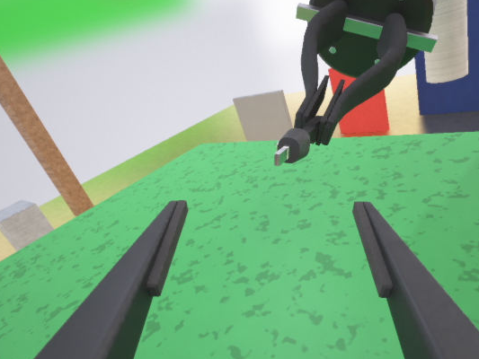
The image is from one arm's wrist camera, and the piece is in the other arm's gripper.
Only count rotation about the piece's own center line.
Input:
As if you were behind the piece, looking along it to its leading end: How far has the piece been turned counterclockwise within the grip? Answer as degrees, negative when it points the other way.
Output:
-11
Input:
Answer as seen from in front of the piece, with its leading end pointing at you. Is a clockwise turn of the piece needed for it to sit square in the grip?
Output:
yes
